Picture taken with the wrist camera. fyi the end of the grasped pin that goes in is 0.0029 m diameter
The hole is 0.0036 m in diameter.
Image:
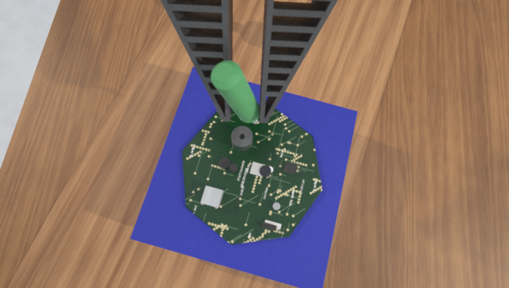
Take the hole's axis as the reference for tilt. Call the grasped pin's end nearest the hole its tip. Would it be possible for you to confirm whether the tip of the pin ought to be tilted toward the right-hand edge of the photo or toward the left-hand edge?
It ought to be tilted toward the left-hand edge.
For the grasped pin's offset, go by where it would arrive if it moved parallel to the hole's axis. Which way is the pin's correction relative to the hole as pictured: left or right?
Left
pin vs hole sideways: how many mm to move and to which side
8.1 mm, left
